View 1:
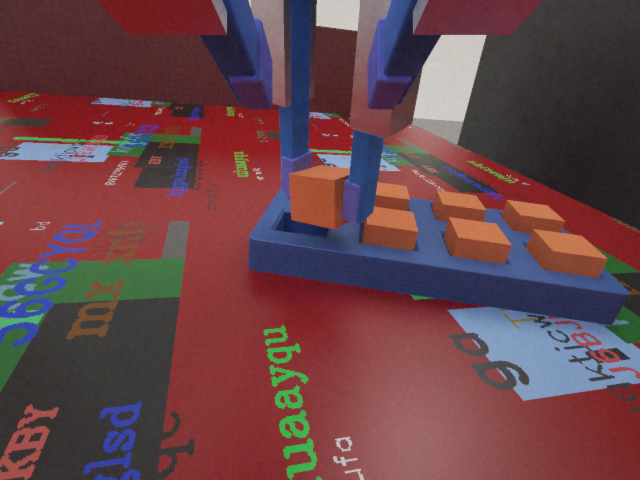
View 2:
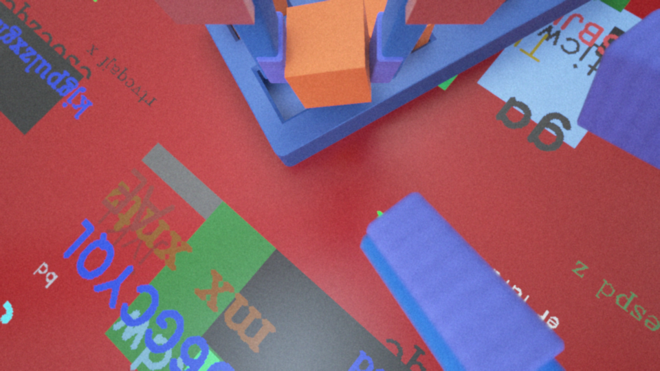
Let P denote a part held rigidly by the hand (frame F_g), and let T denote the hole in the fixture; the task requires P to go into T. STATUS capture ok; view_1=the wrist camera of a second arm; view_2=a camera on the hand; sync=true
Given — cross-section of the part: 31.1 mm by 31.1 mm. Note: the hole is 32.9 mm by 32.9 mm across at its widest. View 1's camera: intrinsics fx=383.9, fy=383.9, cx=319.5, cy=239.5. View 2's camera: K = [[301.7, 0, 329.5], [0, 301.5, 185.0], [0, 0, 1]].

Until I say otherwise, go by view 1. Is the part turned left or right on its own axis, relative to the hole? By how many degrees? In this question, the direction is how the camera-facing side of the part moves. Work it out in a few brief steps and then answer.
Across its leading end, its midline runs from [307, 213] to [349, 222]
Matched to the hole, that would run from [302, 217] to [353, 218]
So it's rolled about 29° left
Answer: 29 degrees left
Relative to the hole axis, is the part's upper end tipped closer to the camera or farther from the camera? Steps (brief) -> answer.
If it were straight, the part would be seen about 67° from end-on
It's seen about 72° from end-on
Its upper end leans 72 - 67 = 5° farther from the camera, so its leading end points closer to the camera
Answer: farther
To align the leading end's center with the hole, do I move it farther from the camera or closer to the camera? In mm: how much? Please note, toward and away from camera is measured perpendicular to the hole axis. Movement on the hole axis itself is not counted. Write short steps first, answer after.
View 1: leading end at [327, 217], hole at [304, 222]
View 2: leading end at [337, 74], hole at [297, 78]
Let g be the gap along the axis, d the offset away from view 1's camera, and s the offset to the right in view 1
s ≈ 14.4 mm
In view 1 it looks 4.0 mm out along the axis: 0.91 g + 0.41 d - 0.01 s = 4.0
In view 2 it looks -3.6 mm out along the axis: 0.53 g + 0.81 d + 0.26 s = -3.6
Solving: g = 12.3 mm, d = -17.1 mm
Answer: 17.1 mm farther
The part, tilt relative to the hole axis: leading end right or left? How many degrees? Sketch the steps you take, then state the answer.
Leading end at [327, 217]
20 mm back along its center line: [327, 185]
If it were straight, that would be at [331, 186]
The difference has a component of 4.4 px left
At about 1.71 px/mm, that's 4.4 / 1.71 = 2.6 mm
Its upper end leans asin(2.6 / 20) = 7° that way, so its leading end points right
Answer: 7 degrees right
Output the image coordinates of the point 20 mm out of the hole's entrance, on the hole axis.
[307, 193]
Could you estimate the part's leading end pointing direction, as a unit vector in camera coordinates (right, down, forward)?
[0.02, 0.93, 0.36]
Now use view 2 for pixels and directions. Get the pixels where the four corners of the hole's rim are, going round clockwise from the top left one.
[255, 69], [309, 39], [340, 88], [284, 119]
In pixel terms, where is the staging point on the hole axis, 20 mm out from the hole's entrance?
[290, 55]
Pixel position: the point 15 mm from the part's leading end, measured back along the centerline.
[330, 55]
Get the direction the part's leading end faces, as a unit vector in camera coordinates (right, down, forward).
[0.22, 0.19, 0.96]
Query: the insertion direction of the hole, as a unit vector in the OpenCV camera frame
[0.06, 0.19, 0.98]
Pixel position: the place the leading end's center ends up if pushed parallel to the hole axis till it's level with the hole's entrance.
[338, 88]
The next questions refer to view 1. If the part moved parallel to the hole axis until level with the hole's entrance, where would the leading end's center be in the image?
[325, 235]
